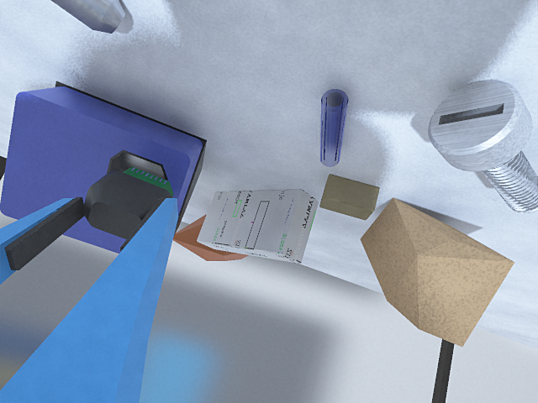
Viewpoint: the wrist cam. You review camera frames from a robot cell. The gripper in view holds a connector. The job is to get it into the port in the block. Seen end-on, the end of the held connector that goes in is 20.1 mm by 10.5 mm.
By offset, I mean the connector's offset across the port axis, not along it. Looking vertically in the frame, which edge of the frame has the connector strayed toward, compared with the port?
The bottom edge
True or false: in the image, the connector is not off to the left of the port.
True
